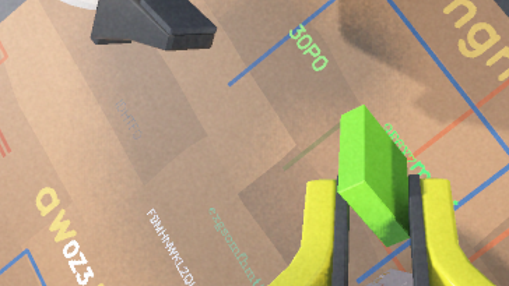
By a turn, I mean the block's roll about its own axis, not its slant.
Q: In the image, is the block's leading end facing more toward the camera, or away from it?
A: away
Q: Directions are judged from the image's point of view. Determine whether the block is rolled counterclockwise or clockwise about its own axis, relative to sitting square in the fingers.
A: counterclockwise
